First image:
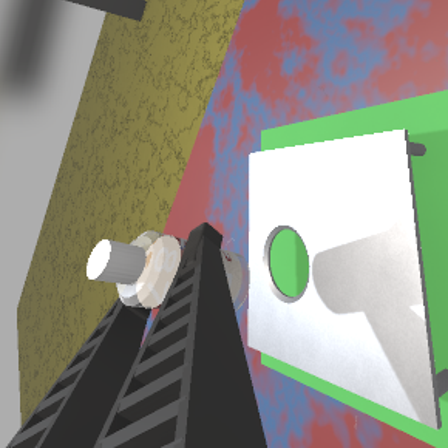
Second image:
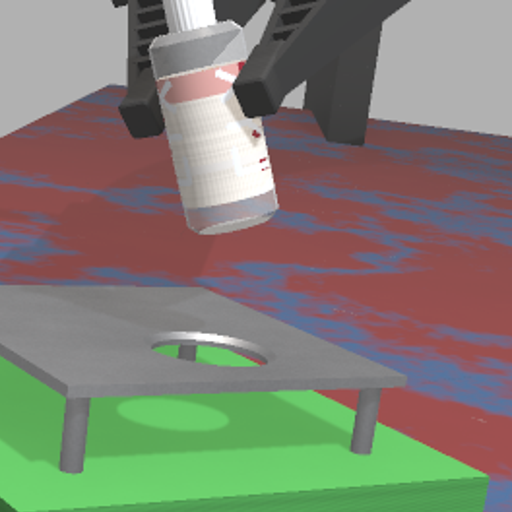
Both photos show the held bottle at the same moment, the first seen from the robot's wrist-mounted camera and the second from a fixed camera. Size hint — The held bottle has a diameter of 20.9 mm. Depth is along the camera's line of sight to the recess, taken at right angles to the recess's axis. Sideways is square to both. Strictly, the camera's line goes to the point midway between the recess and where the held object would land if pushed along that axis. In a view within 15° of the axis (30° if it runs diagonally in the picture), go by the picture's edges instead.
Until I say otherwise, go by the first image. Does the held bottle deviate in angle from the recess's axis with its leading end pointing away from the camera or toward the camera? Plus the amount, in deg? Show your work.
If it were straight, the held bottle would be seen about 57° from end-on
It's seen about 44° from end-on
Its rear end leans 57 - 44 = 13° toward the camera, so its leading end points away from the camera
Final answer: Away, 13°
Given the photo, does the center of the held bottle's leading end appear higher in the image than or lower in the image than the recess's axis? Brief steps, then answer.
Leading end at (232, 283), recess at (284, 262)
Gap along the axis ≈ 28.2 mm
Pushed straight in, it lands at (287, 272)
Its miss has a component of 10.0 px down in the image
Scale that way ≈ 2.58 px/mm
Offset = 10.0 / 2.58 = 3.9 mm
Final answer: Lower
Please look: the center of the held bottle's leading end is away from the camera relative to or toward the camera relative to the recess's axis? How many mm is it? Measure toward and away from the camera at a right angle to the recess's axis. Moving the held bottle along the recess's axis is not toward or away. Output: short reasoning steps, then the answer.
The first image: leading end at (232, 283), recess at (284, 262)
The second image: leading end at (234, 225), recess at (210, 348)
Let g be the gap along the axis, d the offset away from the first image's camera, and s the offset downward in the first image
s ≈ 3.9 mm
In the first image it looks 20.7 mm out along the axis: 0.76 g + 0.65 d - 0.01 s = 20.7
In the second image it looks 28.3 mm out along the axis: 0.98 g - 0.15 d + 0.16 s = 28.3
Solving: g = 28.1 mm, d = -0.9 mm
Final answer: Toward, 0.9 mm
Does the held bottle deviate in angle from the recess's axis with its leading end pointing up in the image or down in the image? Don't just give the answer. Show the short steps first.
Leading end at (232, 283)
50 mm back along its center line: (116, 262)
If it were straight, that would be at (89, 313)
The difference has a component of 45.8 px up in the image
At about 3.85 px/mm, that's 45.8 / 3.85 = 11.9 mm
Its rear end leans asin(11.9 / 50) = 14° that way, so its leading end points down in the image
Final answer: Down
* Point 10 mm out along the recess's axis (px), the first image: (267, 265)
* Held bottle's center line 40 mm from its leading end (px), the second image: (196, 45)
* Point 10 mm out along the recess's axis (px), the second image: (215, 305)
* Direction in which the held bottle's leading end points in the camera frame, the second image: [0.21, 0.93, 0.29]
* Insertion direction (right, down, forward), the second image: [-0.12, 0.95, 0.30]
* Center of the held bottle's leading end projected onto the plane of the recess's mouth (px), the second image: (218, 346)
